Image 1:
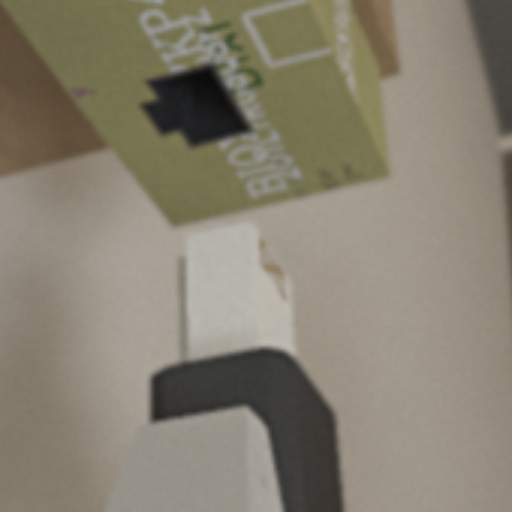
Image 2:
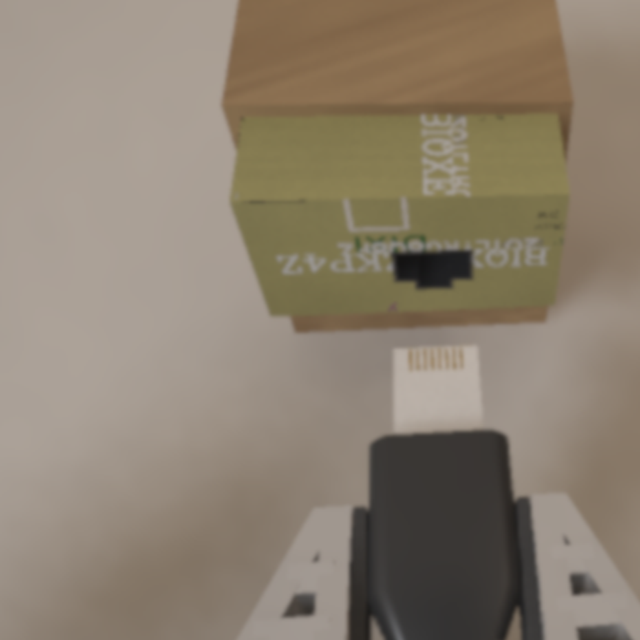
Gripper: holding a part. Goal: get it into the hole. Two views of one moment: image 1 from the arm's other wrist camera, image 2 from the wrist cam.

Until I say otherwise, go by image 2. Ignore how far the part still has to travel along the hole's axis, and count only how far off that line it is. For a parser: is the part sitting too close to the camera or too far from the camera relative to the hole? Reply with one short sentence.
It is too close to the camera.
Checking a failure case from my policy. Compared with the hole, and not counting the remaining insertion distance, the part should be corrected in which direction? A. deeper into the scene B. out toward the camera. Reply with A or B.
A
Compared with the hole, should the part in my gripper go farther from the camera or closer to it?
It should go farther from the camera.
